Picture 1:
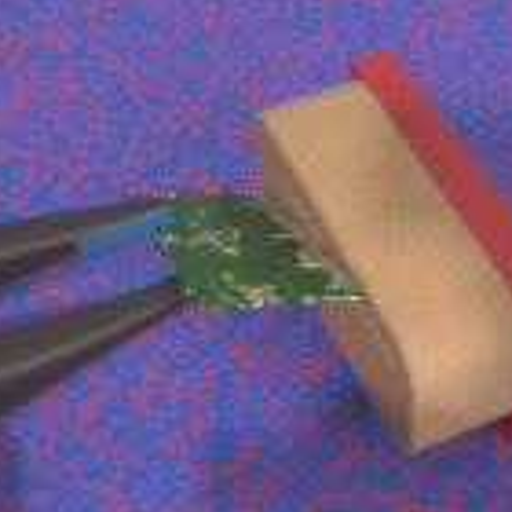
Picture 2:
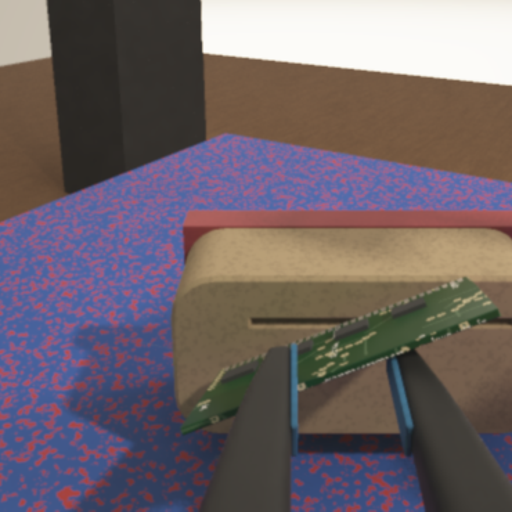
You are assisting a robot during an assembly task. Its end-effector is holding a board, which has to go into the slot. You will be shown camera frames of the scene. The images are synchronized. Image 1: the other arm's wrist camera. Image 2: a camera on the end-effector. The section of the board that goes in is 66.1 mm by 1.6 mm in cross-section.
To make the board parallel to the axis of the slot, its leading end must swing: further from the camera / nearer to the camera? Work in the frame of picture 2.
nearer
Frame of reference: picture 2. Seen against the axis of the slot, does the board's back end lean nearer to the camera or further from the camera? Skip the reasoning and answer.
nearer
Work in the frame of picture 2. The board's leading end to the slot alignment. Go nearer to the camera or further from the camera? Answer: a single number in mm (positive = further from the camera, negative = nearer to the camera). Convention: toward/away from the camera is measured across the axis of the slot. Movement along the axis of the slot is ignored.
+2.7
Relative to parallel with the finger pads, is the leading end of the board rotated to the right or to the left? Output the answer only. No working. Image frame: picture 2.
right
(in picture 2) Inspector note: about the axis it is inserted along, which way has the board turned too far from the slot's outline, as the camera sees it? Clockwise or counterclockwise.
counterclockwise
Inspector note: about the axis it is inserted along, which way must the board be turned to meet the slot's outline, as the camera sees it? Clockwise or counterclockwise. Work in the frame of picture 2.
clockwise
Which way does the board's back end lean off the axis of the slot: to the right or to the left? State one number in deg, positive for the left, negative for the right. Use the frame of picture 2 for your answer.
+2
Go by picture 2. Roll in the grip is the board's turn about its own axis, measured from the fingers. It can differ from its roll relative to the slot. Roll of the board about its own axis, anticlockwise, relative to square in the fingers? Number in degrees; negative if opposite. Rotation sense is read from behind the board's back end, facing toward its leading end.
+22
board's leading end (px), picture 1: (307, 238)
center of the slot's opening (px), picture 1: (333, 264)
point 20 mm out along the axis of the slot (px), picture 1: (260, 291)
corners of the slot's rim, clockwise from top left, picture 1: (282, 176), (390, 359), (390, 364), (283, 181)
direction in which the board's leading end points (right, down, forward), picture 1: [0.93, -0.05, 0.37]
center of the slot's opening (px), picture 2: (381, 323)
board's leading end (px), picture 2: (343, 326)
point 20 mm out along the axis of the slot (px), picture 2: (392, 370)
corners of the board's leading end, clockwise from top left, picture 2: (225, 367), (462, 277), (465, 283), (228, 373)
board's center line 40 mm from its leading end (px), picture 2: (337, 372)
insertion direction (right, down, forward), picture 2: [0.00, -0.28, 0.96]
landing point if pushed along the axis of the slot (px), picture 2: (342, 320)
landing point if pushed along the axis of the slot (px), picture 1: (316, 234)
